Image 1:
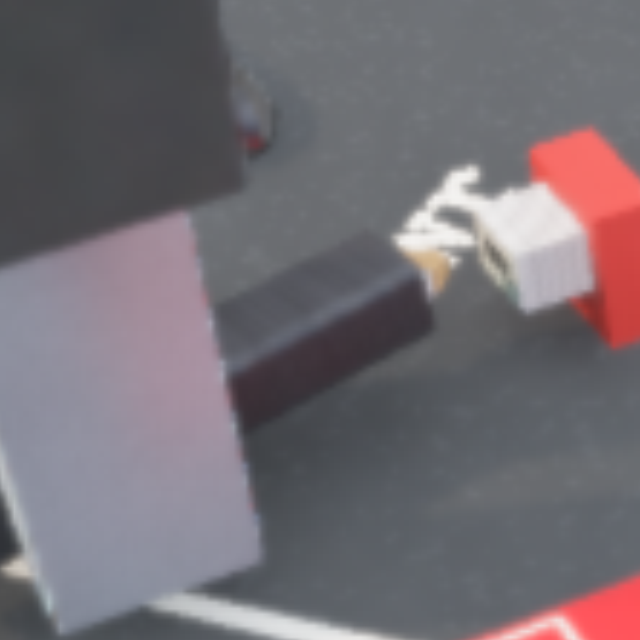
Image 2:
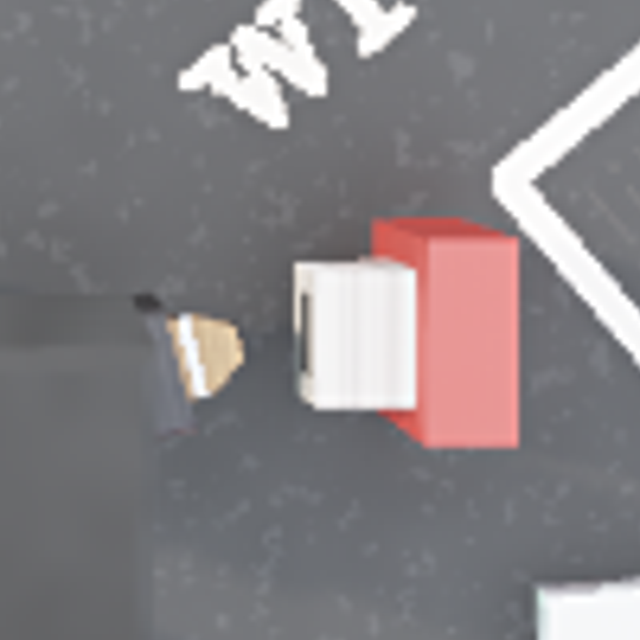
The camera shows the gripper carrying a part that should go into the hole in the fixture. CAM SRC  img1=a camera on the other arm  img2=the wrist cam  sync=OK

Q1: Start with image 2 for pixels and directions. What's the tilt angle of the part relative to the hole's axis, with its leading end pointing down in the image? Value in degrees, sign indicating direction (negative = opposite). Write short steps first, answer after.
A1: Leading end at [237, 342]
10 mm back along its center line: [112, 375]
If it were straight, that would be at [108, 344]
The difference has a component of 31.1 px down in the image
At about 12.96 px/mm, that's 31.1 / 12.96 = 2.4 mm
Its tail end leans asin(2.4 / 10) = 14° that way, so its leading end points up in the image
=> -14

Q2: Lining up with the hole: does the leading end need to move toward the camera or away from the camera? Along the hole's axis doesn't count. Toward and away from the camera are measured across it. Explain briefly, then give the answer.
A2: Image 2: leading end at [237, 342], hole at [304, 333]
Image 1: leading end at [441, 258], hole at [498, 259]
Let g be the gap along the axis, d the offset away from image 2's camera, and s the offset downward in image 2
s ≈ 0.6 mm
In image 2 it looks 5.1 mm out along the axis: 0.97 g + 0.22 d = 5.1
In image 1 it looks -1.9 mm across the axis (down is positive): 0.9 d + 0.43 s = -1.9
Solving: g = 5.8 mm, d = -2.4 mm
=> away

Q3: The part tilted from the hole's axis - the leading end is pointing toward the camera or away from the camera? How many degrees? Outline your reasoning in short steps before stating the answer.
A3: If it were straight, the part would be seen about 79° from end-on
It's seen about 82° from end-on
Its tail end leans 82 - 79 = 3° away from the camera, so its leading end points toward the camera
=> 3 degrees toward

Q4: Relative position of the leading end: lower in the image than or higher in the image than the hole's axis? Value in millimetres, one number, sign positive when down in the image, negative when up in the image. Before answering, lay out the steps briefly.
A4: Leading end at [237, 342], hole at [304, 333]
Gap along the axis ≈ 5.8 mm
Pushed straight in, it lands at [312, 341]
Its miss has a component of 7.9 px down in the image
Scale that way ≈ 12.9 px/mm
Offset = 7.9 / 12.9 = 0.6 mm
=> 0.6
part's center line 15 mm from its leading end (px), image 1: [317, 324]
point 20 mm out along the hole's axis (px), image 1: [310, 323]
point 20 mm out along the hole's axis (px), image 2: [49, 337]
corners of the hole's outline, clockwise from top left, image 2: [300, 289], [309, 294], [309, 377], [300, 371]
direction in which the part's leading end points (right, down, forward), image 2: [0.96, -0.26, -0.04]
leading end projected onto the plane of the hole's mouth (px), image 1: [495, 240]

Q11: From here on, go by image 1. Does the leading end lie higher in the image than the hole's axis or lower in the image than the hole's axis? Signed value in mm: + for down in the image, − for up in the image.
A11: -1.9

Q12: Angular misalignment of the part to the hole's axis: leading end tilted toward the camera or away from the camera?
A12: away
